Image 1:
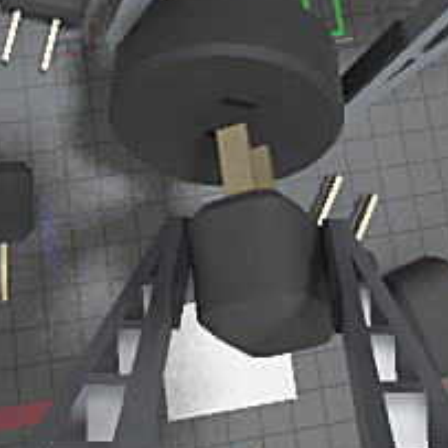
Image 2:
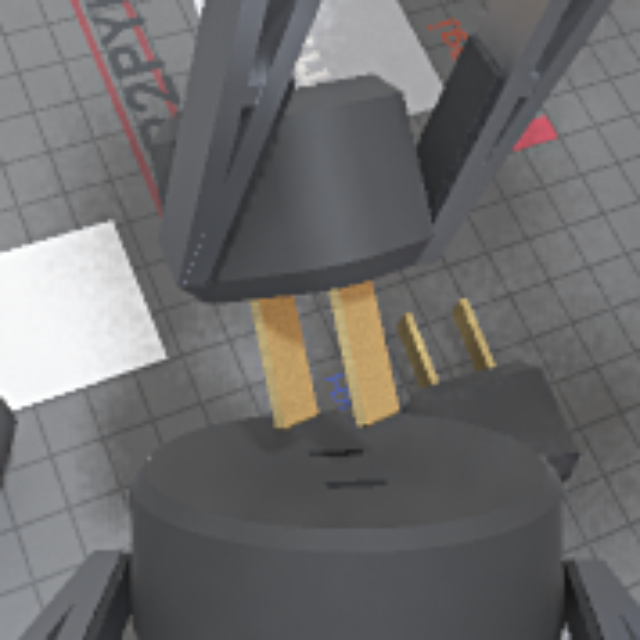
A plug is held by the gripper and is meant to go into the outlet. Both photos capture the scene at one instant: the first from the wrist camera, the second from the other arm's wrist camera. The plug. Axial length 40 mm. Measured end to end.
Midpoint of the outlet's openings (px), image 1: (229, 120)
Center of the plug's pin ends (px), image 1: (242, 137)
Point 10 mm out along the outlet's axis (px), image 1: (228, 160)
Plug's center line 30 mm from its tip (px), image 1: (265, 284)
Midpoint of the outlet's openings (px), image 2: (346, 468)
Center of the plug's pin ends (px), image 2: (337, 422)
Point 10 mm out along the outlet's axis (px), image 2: (346, 385)
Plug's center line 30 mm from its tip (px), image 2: (285, 173)
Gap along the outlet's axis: 6.7 mm
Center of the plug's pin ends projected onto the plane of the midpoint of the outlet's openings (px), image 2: (338, 478)
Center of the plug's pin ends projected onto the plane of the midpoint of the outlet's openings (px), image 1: (242, 111)
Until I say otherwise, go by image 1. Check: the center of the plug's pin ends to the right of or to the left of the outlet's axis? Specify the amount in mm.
Right, 2.9 mm
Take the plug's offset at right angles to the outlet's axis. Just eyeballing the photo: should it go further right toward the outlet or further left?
It should go further left.
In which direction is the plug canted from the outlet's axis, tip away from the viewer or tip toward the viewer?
Toward
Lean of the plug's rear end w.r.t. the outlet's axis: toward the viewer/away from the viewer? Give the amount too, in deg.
Away, 9 degrees
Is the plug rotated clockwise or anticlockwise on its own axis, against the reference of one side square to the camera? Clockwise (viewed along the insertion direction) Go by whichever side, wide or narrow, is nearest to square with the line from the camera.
Anticlockwise
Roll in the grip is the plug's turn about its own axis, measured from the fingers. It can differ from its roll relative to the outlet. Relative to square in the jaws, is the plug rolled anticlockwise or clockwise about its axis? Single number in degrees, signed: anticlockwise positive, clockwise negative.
20
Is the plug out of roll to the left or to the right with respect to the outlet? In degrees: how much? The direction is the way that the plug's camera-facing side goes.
Left, 41 degrees
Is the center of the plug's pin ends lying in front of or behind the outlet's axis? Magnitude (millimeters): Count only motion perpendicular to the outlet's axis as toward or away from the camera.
In front, 3.3 mm
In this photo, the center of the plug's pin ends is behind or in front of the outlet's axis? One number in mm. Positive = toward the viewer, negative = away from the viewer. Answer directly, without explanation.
3.3
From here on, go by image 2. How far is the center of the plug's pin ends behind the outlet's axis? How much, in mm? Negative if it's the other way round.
-4.3
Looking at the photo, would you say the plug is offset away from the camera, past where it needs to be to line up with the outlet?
No
